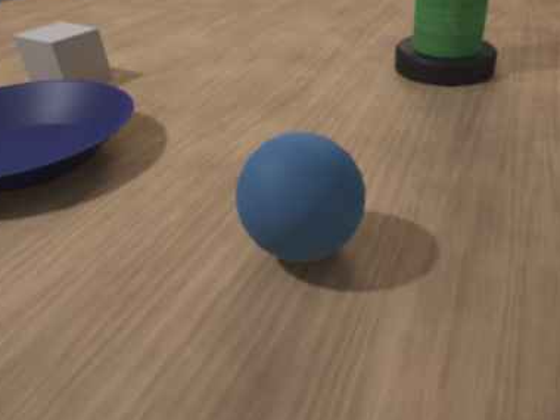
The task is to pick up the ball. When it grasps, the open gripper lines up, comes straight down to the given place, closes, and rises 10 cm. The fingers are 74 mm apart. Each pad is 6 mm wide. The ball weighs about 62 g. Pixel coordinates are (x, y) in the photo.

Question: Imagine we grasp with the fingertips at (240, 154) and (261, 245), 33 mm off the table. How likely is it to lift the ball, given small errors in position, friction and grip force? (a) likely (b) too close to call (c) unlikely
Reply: c
